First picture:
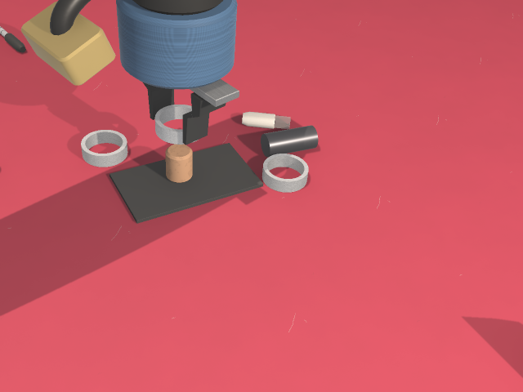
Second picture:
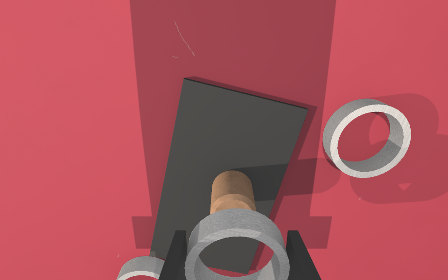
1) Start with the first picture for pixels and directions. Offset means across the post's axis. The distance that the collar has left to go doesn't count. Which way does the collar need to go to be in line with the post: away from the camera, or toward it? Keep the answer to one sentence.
It needs to go toward the camera.

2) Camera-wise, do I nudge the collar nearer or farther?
nearer

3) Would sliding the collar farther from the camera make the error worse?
Yes

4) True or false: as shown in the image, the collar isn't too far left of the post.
True
